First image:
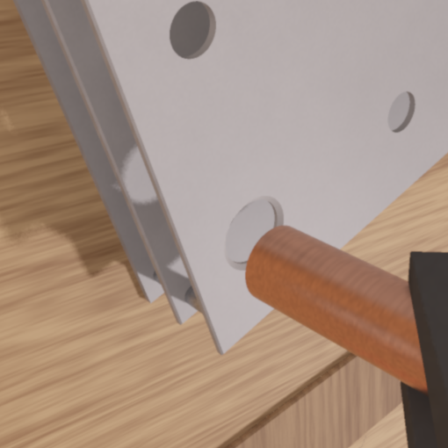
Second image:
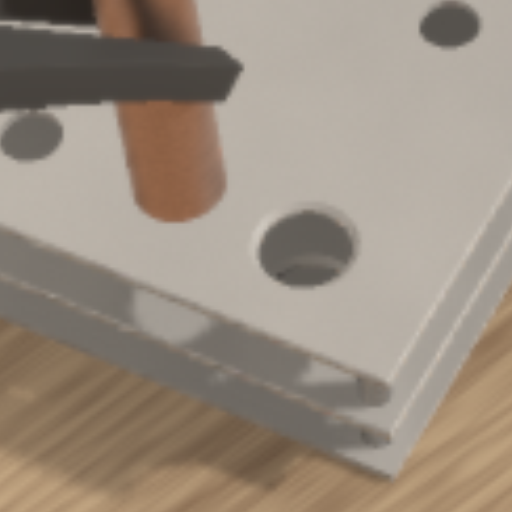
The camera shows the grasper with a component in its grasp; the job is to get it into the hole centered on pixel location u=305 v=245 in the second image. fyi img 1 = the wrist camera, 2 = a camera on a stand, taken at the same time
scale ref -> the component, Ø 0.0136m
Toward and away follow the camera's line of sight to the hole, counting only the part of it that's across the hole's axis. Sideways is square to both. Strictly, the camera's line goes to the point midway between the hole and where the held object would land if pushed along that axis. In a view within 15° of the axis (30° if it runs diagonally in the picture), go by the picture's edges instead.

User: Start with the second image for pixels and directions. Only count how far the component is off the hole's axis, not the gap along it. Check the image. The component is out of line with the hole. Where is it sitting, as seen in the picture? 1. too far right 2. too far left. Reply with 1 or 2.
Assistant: 2
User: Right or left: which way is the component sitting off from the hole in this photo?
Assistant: left
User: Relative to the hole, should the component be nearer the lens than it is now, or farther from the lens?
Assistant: Farther
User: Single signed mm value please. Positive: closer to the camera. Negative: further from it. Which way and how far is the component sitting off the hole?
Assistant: 1.6
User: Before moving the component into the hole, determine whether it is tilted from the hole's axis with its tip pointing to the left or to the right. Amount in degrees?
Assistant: 2.2° right
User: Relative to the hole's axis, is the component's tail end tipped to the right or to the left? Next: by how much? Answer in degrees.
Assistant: 2.2° left
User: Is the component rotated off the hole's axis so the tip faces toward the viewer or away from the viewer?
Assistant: toward
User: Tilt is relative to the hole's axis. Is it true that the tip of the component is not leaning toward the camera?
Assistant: No
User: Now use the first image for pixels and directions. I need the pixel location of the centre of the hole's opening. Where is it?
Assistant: (254, 233)
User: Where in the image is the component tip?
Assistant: (274, 262)
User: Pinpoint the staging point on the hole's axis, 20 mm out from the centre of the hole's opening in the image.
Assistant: (326, 274)
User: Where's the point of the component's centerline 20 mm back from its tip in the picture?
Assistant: (363, 308)
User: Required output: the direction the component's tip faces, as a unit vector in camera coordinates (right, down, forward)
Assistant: [-0.70, -0.28, 0.65]
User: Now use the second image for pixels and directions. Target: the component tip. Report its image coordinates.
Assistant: (179, 185)
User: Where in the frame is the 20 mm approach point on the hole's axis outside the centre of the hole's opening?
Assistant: (298, 166)
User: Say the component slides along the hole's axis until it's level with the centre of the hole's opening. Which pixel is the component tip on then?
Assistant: (190, 268)
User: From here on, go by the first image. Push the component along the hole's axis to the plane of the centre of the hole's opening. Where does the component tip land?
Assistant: (197, 217)
